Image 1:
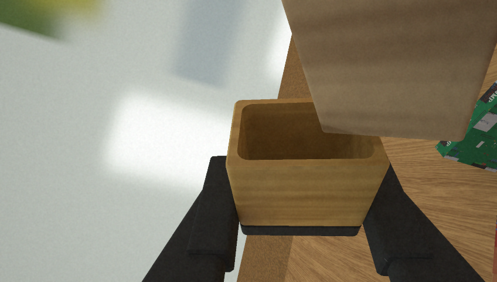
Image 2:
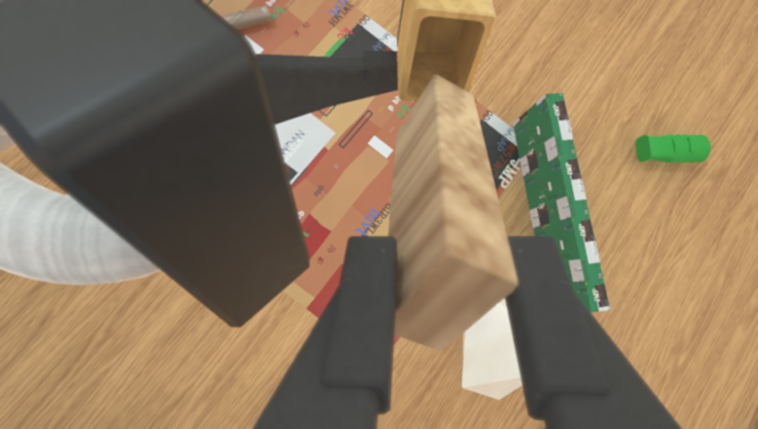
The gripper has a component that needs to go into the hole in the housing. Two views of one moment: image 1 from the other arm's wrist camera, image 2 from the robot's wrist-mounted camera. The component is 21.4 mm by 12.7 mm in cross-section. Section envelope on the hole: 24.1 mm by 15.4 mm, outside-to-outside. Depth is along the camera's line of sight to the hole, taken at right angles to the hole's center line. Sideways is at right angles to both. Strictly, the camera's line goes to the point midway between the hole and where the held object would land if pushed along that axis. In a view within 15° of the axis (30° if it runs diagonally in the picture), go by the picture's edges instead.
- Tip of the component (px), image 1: [388, 108]
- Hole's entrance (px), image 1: [301, 128]
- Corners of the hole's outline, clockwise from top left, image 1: [242, 104], [357, 100], [377, 158], [236, 160]
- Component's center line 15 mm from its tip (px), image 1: [387, 37]
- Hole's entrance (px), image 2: [442, 62]
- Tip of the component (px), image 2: [433, 116]
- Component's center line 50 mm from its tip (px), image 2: [440, 241]
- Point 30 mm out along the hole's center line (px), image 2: [453, 153]
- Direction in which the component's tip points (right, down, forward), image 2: [0.06, -0.64, 0.77]
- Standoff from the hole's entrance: 3.8 mm
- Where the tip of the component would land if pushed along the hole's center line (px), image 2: [432, 107]
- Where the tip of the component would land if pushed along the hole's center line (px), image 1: [382, 124]
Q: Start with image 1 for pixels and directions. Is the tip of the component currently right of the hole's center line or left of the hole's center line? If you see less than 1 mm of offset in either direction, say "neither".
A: Right
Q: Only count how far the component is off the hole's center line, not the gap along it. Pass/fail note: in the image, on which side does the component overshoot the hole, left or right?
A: Right
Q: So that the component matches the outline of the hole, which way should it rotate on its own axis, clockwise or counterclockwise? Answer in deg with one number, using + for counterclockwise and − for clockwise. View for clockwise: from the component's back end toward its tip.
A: +20.7
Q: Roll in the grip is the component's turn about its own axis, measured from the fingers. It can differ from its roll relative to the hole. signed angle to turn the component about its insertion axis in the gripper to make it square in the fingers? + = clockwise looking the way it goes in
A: -30.9°
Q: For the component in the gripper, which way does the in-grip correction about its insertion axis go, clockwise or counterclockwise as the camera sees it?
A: counterclockwise
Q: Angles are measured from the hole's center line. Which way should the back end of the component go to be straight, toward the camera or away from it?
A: Away from the camera, by 11.3°.
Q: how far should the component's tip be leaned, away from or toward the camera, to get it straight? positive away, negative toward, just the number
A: -11.3°
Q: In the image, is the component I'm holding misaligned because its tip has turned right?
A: Yes
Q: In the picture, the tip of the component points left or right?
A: right
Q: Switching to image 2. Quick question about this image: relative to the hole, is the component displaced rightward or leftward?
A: It's displaced leftward.
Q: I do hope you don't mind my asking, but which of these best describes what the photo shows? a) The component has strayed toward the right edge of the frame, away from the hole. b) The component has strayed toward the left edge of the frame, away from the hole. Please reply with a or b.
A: b
